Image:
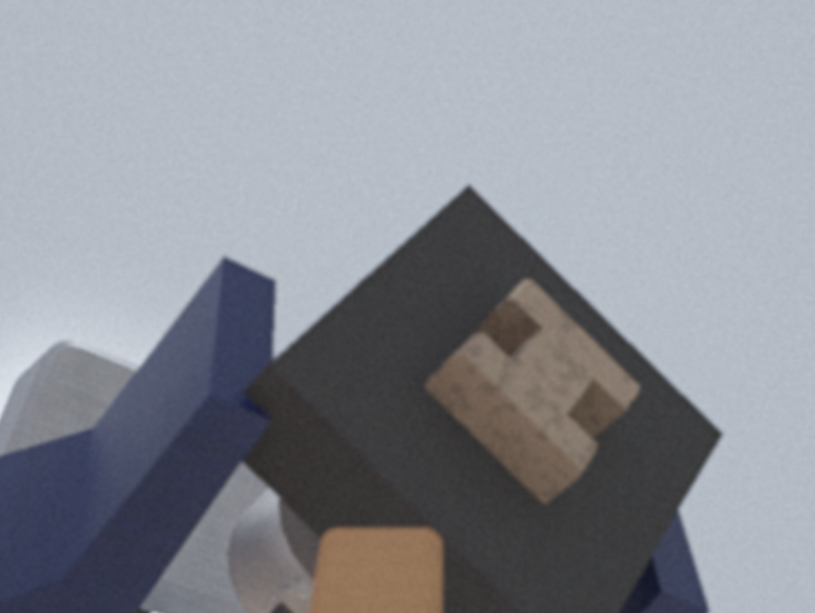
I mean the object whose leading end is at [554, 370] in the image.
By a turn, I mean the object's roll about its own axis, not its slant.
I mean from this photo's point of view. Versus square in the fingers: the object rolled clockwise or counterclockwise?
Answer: Clockwise

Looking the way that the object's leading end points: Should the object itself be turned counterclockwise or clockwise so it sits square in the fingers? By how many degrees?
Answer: 27° clockwise

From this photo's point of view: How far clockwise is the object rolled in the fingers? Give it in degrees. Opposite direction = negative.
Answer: 27
